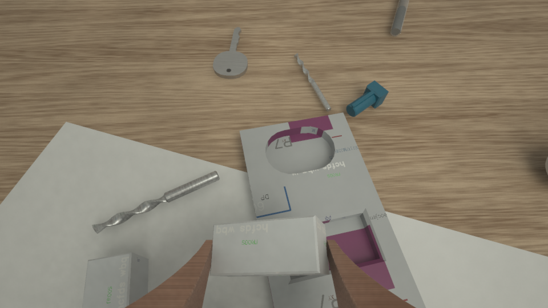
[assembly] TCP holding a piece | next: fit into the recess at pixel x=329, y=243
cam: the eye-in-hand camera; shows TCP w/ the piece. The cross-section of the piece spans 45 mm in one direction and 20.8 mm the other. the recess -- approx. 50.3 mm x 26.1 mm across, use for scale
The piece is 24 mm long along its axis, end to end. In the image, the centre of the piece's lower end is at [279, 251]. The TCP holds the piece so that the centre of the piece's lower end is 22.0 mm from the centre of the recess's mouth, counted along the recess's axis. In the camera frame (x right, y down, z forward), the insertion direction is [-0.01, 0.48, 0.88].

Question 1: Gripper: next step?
Tilt the piece's rear end 20° right and 4° up in the image, pivoting on its leading end. Turn it 12° counterclockwise, as seen from its rear end. Shift the piece 28.5 mm right and 7.9 mm up in the image. Then guide it straight in.
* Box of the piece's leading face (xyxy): [236, 227, 327, 274]
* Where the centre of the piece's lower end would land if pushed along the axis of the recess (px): [277, 258]
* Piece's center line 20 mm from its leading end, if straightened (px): [280, 242]
